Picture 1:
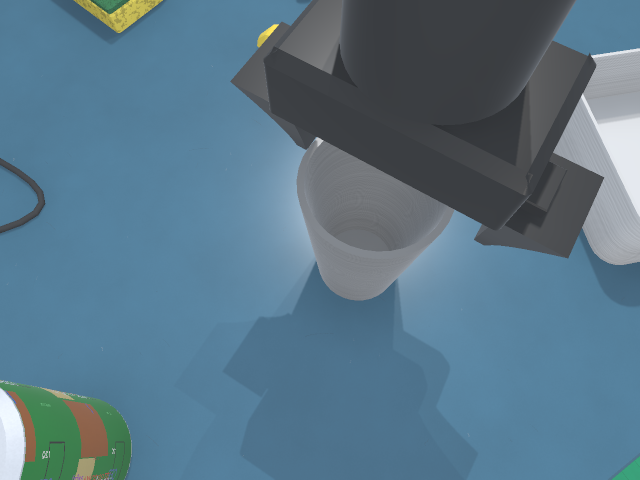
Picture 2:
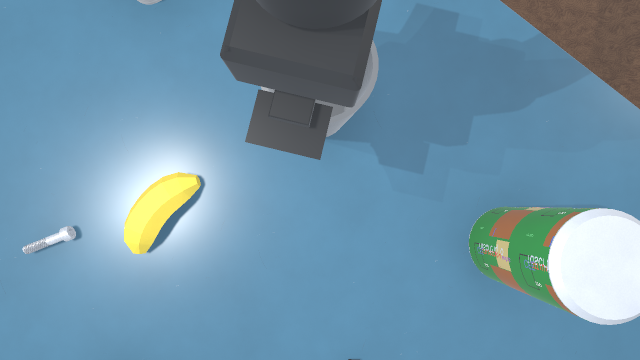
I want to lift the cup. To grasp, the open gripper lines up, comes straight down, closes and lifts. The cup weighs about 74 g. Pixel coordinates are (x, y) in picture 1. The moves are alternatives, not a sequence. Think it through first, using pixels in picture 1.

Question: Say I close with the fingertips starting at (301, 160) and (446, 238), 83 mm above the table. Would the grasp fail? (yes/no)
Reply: Way in: clear.
The fingers overlap it by 28 mm from their tips.
Width at the pads: 74 mm
Once gripped, the pads press on it head-on.
Weight: about 74 g
Center of mass: (364, 231), 7 mm horizontally from the middle of where it's gripped
The pads can hold that.
Answer: no

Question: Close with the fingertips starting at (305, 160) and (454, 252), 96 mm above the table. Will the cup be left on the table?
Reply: Way in: clear.
The fingers overlap it by 15 mm from their tips.
Width at the pads: 74 mm
Once gripped, the pads press on it head-on.
Weight: about 74 g
Center of mass: (364, 231), 5 mm horizontally from the middle of where it's gripped
The pads can hold that.
Answer: No.

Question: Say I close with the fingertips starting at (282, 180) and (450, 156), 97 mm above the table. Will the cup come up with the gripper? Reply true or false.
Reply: Way in: clear.
The fingers overlap it by 14 mm from their tips.
Width at the pads: 71 mm
Once gripped, the pads press on it about 10° from head-on.
Weight: about 74 g
Center of mass: (364, 231), 17 mm horizontally from the middle of where it's gripped
The pads can hold that.
Answer: true

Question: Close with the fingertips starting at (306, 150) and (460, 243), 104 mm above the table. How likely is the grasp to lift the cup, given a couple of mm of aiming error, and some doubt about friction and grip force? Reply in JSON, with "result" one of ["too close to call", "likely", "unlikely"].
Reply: Way in: clear.
The fingers overlap it by 7 mm from their tips.
Width at the pads: 74 mm
Once gripped, the pads press on it head-on.
Weight: about 74 g
Center of mass: (364, 231), 2 mm horizontally from the middle of where it's gripped
The pads can hold that.
Answer: {"result": "likely"}

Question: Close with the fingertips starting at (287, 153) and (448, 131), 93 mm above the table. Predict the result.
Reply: Way in: clear.
The fingers overlap it by 18 mm from their tips.
They meet a corner or a slope.
That's too steep for friction to hold.
Answer: It slips out as the fingers close.

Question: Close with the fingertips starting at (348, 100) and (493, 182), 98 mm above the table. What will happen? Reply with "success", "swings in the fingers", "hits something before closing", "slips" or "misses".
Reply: Way in: clear.
The fingers overlap it by 13 mm from their tips.
They meet a corner or a slope.
That's too steep for friction to hold.
Answer: slips
